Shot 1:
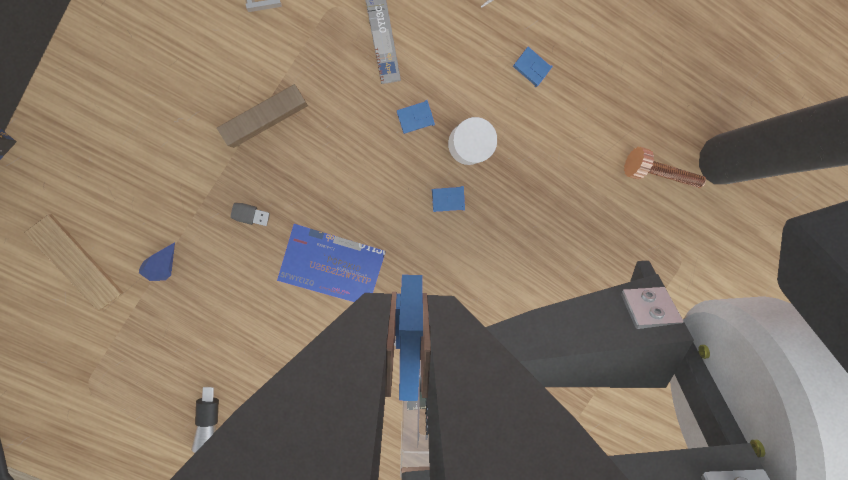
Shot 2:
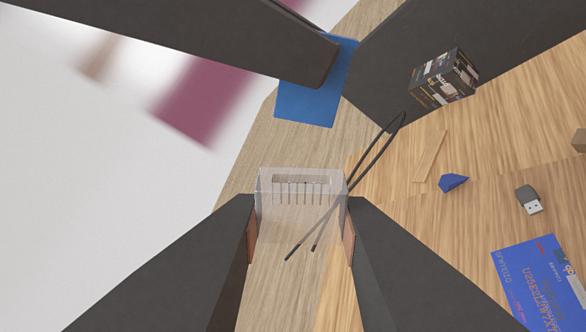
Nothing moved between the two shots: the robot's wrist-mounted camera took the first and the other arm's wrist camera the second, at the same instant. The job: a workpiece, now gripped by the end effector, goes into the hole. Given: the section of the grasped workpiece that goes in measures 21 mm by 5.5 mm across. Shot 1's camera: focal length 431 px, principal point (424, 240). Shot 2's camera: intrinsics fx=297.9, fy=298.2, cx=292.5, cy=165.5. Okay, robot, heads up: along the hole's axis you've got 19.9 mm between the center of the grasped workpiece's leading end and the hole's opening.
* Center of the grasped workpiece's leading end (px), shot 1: (409, 372)
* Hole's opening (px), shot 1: (428, 402)
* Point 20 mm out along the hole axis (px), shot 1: (432, 372)
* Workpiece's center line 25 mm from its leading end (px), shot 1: (411, 311)
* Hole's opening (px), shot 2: (301, 178)
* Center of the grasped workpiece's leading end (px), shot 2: (302, 120)
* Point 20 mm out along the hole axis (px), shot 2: (303, 128)
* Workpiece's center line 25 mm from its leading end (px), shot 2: (319, 46)
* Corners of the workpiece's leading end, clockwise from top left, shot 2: (274, 112), (331, 123), (332, 129), (272, 117)
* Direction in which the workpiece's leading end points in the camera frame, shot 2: [-0.19, 0.85, 0.49]
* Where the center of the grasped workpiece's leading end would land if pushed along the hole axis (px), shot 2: (301, 168)
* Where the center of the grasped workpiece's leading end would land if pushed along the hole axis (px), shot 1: (407, 402)

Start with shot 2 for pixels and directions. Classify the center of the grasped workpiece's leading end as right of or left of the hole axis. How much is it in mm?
Left, 0.2 mm

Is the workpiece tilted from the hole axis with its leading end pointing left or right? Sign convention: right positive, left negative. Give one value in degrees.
-10

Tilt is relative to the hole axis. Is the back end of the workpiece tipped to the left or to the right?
right

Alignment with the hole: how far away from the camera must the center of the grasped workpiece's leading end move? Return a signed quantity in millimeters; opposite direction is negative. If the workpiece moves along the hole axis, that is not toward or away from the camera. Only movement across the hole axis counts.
-7.2

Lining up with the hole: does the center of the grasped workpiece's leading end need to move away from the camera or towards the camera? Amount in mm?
Towards, 7.2 mm

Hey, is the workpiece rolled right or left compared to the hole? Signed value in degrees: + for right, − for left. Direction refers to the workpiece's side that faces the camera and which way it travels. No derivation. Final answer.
0

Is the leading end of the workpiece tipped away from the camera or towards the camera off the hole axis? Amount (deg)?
Towards, 1°
